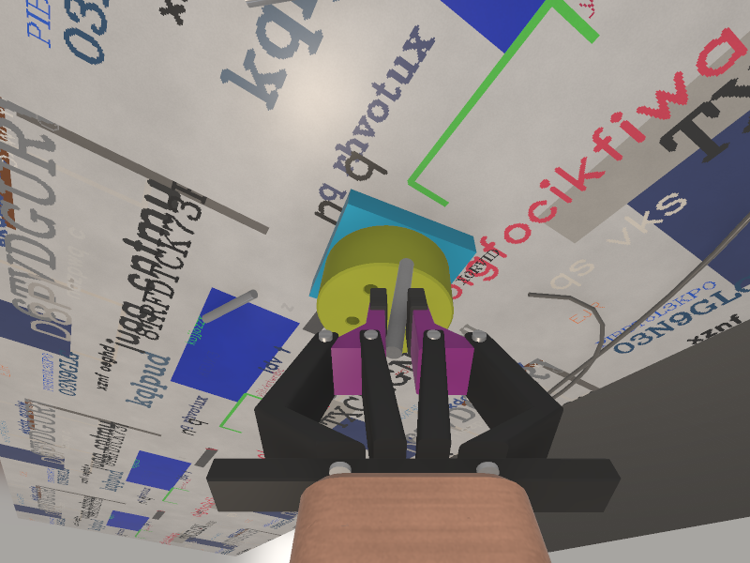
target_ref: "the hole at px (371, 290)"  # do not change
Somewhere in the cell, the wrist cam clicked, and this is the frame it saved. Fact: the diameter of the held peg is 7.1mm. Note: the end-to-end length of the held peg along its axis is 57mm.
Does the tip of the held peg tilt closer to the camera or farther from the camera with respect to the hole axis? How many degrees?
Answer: 5 degrees farther

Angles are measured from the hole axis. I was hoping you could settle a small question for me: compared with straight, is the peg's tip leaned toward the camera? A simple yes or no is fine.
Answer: No

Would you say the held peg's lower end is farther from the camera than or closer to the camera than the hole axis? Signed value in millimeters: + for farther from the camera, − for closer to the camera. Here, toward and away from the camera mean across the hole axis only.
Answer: -22.4

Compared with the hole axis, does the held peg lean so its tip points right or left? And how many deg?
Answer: 6 degrees right

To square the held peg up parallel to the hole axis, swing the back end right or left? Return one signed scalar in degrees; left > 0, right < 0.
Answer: -6
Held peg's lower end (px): (406, 264)
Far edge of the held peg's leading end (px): (406, 269)
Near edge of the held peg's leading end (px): (407, 258)
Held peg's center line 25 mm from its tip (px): (401, 297)
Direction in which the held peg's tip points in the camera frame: [0.16, -0.63, 0.76]
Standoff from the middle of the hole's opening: 2.5 mm
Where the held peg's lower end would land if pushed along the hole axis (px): (406, 260)
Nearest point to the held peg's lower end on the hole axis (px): (370, 293)
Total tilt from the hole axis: 7 degrees
